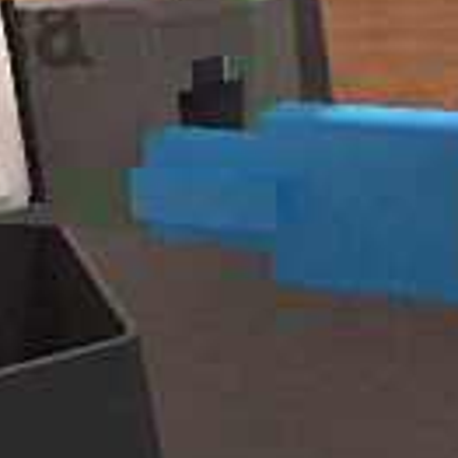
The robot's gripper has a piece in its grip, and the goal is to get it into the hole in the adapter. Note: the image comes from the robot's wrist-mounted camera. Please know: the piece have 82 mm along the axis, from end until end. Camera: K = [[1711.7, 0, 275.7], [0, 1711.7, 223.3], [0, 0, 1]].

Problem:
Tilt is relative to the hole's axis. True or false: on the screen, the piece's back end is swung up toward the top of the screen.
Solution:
False

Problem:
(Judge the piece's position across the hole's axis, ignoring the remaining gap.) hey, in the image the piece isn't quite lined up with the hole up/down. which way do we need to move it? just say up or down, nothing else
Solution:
up

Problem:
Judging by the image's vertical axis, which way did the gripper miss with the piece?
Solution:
Down

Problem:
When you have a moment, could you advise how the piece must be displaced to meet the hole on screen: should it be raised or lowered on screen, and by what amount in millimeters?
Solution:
Raised, 7.6 mm

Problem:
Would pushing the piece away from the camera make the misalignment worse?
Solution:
No
